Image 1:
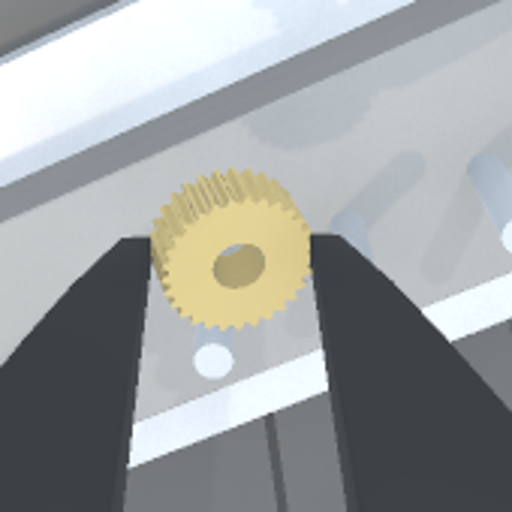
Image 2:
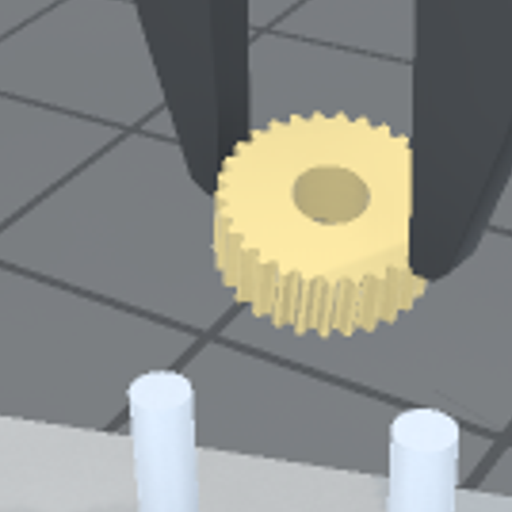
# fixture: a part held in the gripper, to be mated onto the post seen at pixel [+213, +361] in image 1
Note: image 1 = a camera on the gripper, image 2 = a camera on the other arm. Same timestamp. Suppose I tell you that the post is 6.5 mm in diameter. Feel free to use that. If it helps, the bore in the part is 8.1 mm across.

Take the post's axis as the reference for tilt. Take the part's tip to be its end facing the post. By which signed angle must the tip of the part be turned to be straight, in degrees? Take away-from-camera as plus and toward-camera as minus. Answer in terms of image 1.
+10.7°

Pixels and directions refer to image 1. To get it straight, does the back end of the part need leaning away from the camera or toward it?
Toward the camera

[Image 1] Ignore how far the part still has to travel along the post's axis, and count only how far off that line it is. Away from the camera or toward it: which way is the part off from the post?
toward
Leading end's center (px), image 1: (224, 234)
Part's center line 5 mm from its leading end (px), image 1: (232, 252)
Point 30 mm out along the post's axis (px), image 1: (212, 460)
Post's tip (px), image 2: (160, 390)
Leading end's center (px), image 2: (322, 248)
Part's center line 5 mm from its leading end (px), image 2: (327, 218)
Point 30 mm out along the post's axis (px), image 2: (140, 131)
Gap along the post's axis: 5.0 mm
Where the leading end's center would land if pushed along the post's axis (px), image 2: (322, 286)
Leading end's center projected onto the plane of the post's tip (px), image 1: (224, 222)

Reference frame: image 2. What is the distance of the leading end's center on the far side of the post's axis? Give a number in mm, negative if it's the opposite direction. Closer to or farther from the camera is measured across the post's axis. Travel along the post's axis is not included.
17.7

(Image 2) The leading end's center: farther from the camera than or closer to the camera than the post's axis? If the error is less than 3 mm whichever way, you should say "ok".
Farther
